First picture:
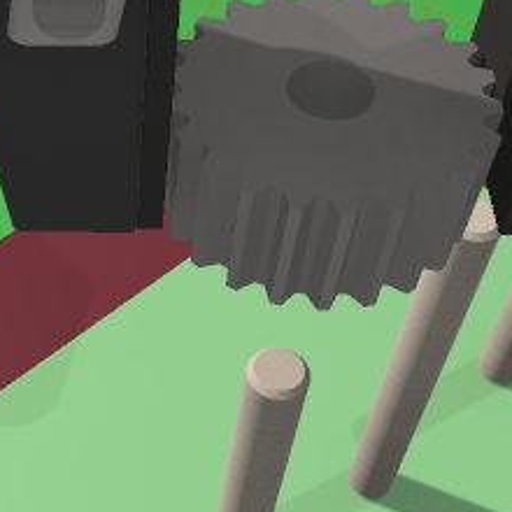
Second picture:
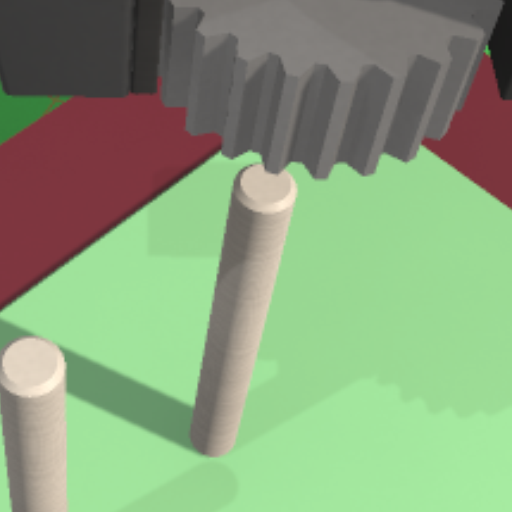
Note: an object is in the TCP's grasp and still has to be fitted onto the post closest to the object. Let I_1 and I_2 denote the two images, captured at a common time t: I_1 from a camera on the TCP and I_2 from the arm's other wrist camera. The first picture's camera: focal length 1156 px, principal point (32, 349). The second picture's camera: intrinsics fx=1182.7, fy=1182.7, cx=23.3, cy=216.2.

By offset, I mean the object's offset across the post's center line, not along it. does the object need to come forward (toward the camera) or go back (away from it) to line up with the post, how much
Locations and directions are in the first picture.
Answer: forward, 3.3 mm
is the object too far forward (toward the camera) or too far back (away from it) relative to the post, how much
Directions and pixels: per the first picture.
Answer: too far back, 3.3 mm
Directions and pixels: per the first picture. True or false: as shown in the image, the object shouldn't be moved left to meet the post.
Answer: True
